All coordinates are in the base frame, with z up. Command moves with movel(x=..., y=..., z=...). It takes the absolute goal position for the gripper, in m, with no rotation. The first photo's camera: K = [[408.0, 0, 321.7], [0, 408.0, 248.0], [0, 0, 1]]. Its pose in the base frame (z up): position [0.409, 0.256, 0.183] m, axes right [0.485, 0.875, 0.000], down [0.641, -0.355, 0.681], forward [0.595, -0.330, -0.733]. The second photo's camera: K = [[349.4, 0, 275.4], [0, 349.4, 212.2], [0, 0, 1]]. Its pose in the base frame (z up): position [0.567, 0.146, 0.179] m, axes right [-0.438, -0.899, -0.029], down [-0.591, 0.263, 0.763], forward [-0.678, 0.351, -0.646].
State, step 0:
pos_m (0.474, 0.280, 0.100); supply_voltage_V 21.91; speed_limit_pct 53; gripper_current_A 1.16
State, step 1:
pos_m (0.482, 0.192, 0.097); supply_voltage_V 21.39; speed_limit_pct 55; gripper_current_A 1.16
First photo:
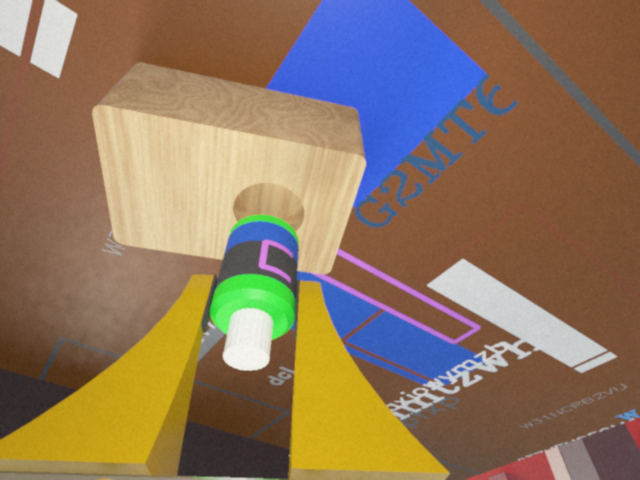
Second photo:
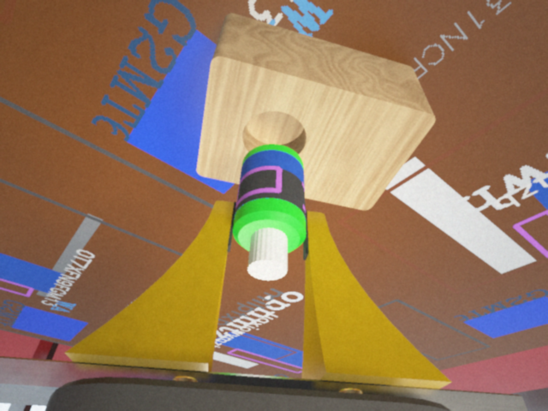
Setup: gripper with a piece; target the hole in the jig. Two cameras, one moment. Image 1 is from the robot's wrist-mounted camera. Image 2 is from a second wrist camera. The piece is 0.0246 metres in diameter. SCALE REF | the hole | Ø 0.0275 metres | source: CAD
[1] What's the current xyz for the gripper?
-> (0.482, 0.192, 0.097)
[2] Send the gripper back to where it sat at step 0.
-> movel(x=0.474, y=0.280, z=0.100)
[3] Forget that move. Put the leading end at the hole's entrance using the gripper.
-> movel(x=0.483, y=0.192, z=0.081)
